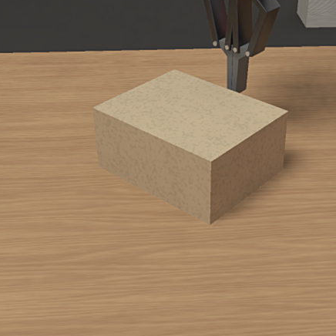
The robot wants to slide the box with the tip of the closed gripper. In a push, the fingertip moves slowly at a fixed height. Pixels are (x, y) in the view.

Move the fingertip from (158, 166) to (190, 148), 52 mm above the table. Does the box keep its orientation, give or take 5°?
No.
